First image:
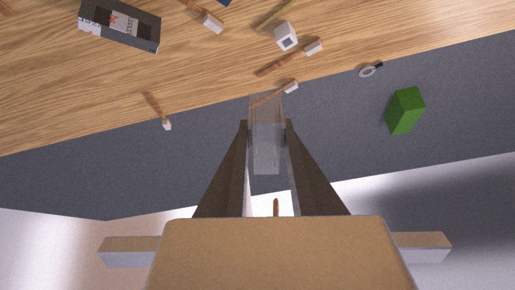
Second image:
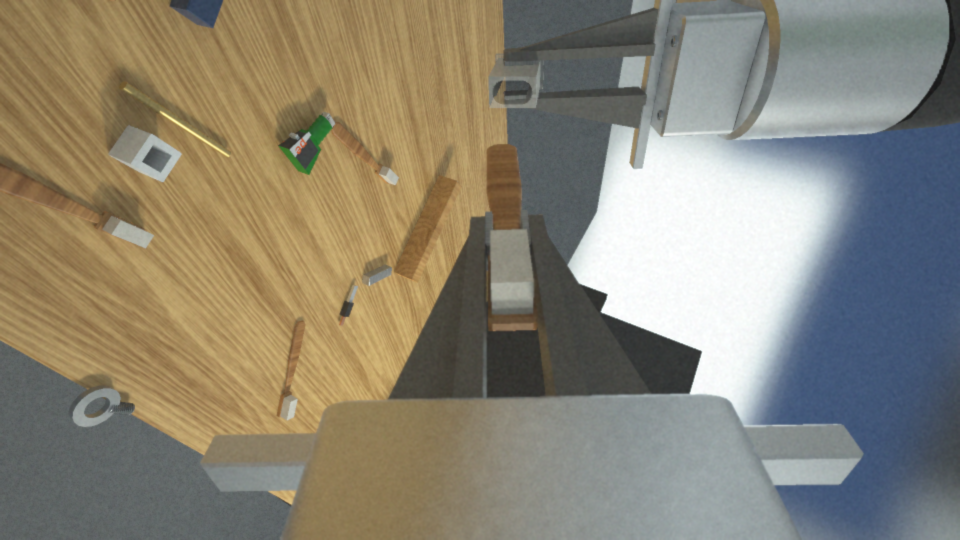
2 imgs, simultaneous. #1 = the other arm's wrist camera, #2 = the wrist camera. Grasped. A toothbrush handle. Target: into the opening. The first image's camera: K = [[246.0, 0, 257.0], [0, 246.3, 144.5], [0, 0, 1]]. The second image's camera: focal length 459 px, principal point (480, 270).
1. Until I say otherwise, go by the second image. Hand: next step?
Swing the toothbrush handle's tail end 8° left and 3° to the far side, pivoting on its leading end. Shift the toothbrush handle 2.9 mm left and 7.1 mm to the near side. Then guide it straight in.

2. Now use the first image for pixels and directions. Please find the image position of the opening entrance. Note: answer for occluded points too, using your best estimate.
(265, 159)

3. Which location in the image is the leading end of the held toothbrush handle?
(276, 201)

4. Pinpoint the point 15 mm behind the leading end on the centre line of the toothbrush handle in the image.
(275, 214)

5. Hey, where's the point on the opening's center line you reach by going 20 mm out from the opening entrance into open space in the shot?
(265, 179)

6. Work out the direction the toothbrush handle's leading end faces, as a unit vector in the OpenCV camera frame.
[-0.02, -0.80, -0.60]

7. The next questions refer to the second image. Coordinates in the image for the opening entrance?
(512, 92)

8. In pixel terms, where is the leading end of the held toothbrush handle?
(501, 146)

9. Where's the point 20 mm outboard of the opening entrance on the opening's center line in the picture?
(507, 106)

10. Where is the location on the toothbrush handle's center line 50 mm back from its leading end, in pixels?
(505, 207)

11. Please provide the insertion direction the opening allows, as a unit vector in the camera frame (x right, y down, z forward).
[0.16, -0.60, 0.78]

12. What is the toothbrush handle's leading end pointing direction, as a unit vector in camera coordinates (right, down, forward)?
[0.01, -0.60, 0.80]

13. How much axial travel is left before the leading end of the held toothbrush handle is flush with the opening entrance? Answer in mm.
46.5 mm

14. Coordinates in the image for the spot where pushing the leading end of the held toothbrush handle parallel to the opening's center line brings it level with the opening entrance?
(513, 109)

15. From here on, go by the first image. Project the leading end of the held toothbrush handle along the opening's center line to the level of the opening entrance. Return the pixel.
(278, 160)
